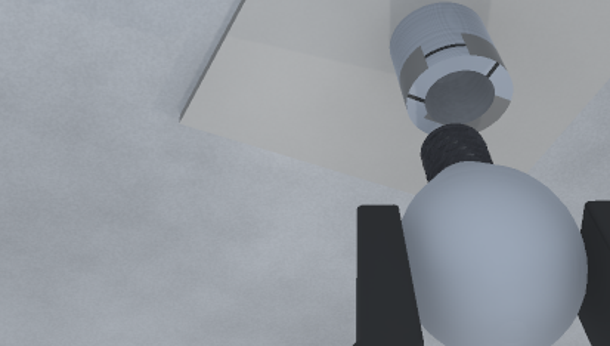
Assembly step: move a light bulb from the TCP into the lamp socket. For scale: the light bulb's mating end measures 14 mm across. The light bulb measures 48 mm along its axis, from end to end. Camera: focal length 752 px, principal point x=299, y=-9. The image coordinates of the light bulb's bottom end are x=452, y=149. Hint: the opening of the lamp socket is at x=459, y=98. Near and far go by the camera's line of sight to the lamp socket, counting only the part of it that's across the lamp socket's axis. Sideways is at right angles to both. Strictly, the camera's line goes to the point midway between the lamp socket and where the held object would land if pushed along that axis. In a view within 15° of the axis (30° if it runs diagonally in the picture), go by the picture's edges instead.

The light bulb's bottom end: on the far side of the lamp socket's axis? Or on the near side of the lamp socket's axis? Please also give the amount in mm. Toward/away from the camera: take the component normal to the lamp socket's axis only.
9.5 mm to the far side
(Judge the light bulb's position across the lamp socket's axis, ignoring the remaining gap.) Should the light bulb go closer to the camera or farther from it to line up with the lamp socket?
Closer
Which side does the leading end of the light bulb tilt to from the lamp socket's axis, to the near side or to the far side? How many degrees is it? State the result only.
11.3° to the far side
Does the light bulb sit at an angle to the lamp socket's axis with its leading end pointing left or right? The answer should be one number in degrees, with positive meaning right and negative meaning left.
0.6
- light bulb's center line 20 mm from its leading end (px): x=473, y=211
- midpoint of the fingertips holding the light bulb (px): x=487, y=254
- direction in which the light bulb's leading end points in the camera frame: [0.00, -0.38, 0.93]
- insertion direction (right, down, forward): [-0.08, -0.54, 0.84]
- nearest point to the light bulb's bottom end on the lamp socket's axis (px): x=464, y=111
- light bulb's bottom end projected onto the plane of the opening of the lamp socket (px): x=448, y=136
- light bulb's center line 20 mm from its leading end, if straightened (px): x=479, y=226
